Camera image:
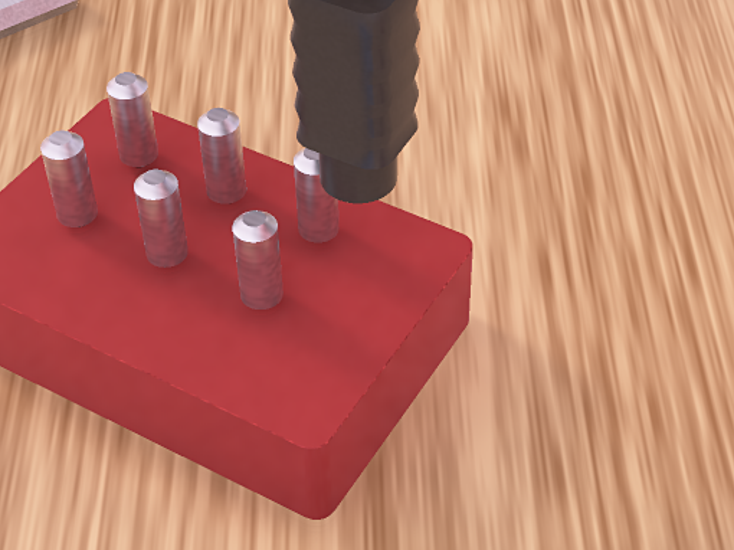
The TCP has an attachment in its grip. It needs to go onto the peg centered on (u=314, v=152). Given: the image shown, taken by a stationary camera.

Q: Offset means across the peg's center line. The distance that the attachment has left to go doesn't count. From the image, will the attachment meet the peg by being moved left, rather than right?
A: Yes
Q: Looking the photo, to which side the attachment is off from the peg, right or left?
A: Right
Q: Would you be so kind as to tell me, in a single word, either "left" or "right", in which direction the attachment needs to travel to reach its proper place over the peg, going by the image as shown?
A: left
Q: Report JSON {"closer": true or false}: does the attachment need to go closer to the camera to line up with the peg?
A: {"closer": false}
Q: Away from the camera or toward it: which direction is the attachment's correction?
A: Away from the camera.
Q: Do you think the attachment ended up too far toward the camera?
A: Yes
